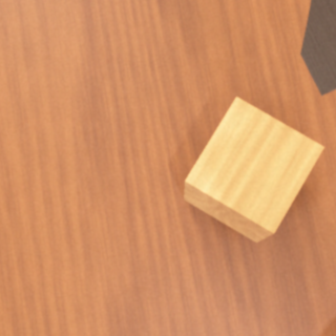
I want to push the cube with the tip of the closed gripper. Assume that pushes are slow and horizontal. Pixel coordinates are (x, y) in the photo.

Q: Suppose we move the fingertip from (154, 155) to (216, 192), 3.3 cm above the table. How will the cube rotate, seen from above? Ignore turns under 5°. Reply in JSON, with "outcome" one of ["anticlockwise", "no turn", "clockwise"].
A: {"outcome": "anticlockwise"}
